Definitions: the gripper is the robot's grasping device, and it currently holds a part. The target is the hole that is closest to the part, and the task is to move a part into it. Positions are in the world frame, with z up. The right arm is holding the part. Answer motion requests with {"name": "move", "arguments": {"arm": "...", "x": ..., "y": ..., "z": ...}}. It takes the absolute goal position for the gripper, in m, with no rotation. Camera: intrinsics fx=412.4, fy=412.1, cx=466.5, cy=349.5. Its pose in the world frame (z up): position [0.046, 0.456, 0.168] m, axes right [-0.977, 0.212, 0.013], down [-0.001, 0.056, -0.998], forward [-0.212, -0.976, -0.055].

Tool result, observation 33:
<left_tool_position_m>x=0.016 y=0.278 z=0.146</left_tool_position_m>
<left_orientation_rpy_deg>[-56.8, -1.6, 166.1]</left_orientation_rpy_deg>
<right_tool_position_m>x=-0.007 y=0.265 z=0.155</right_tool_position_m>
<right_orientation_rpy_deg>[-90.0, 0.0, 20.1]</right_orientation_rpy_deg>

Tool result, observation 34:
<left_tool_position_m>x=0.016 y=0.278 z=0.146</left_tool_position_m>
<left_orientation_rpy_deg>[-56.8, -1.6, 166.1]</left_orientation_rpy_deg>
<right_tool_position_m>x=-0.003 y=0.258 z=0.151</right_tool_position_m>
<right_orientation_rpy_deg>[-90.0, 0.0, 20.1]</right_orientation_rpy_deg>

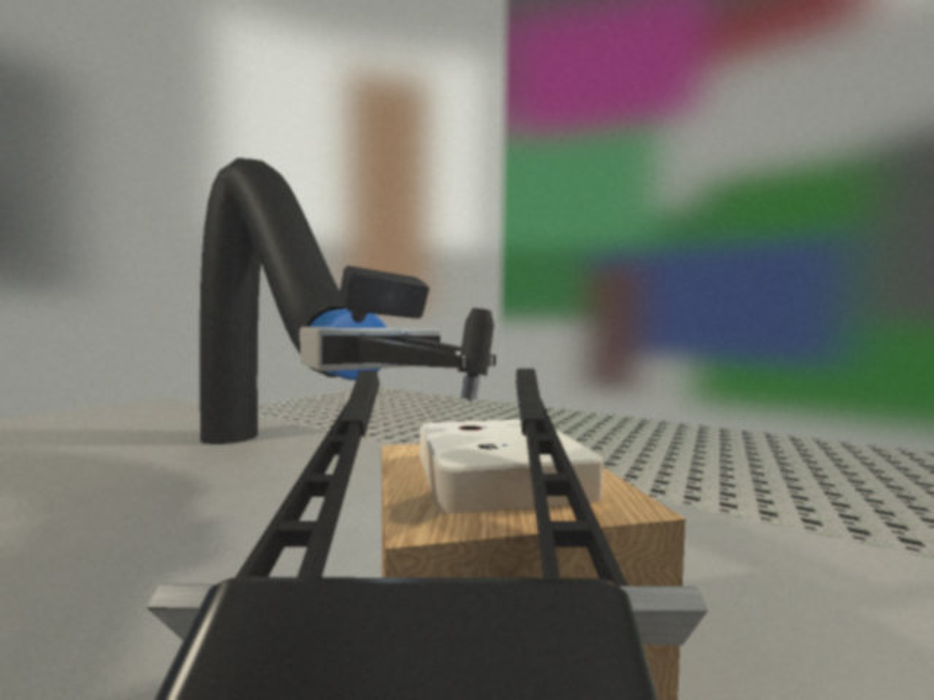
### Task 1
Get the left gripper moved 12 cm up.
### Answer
{"name": "move", "arguments": {"arm": "left", "x": 0.016, "y": 0.278, "z": 0.266}}
